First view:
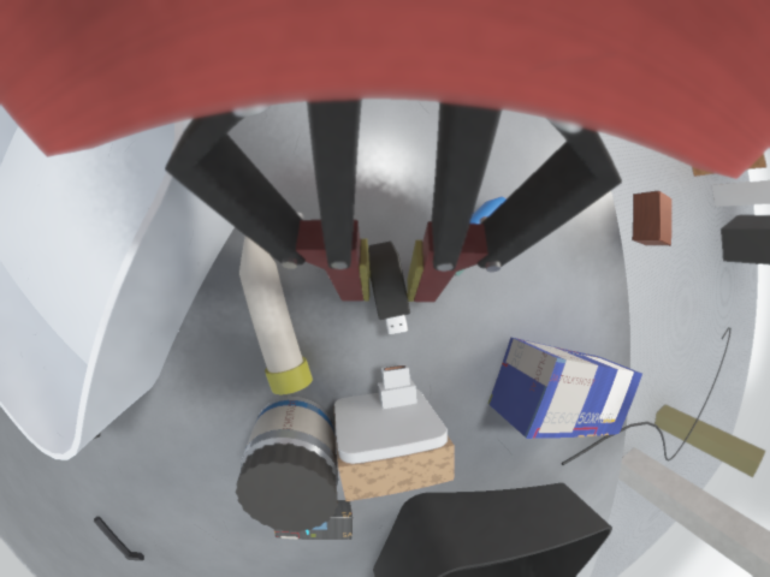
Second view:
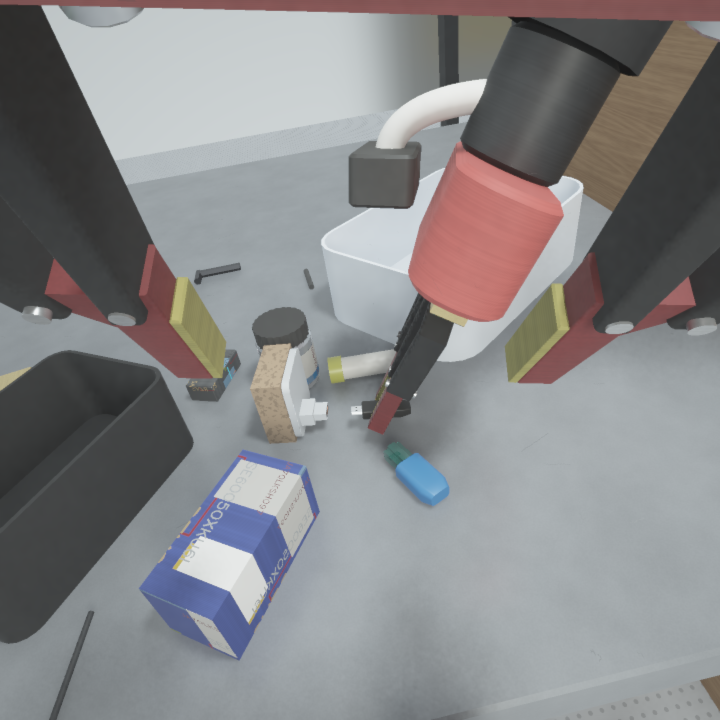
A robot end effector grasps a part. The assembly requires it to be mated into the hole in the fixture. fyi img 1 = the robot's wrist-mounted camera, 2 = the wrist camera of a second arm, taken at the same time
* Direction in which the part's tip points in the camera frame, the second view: [-1.00, 0.06, -0.02]
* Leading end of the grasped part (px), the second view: (351, 410)
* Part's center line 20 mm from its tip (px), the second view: (382, 409)
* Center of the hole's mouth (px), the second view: (327, 410)
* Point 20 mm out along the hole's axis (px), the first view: (391, 323)
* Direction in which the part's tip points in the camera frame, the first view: [0.20, 0.98, 0.05]
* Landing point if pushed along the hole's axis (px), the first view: (400, 367)
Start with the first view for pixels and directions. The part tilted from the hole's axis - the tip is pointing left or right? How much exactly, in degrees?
6° right
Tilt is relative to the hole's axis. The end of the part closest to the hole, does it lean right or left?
It leans right.
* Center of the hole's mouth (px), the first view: (394, 368)
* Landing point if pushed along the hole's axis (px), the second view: (326, 412)
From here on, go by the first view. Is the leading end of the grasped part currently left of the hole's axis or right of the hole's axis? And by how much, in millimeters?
2.6 mm right
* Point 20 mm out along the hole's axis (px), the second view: (357, 408)
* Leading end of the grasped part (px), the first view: (398, 332)
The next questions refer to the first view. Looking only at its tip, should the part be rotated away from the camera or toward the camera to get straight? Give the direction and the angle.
Away from the camera, 4°
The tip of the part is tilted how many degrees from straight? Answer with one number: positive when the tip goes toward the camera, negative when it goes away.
+4°
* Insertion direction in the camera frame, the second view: [-0.99, 0.07, 0.11]
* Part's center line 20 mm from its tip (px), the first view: (388, 285)
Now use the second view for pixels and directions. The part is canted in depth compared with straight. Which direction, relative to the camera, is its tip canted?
Toward the camera
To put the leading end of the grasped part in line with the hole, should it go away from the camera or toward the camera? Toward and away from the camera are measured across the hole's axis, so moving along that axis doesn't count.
Away
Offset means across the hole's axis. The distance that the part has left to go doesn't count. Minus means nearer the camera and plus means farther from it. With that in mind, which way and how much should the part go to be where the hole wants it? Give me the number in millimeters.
+2.4 mm
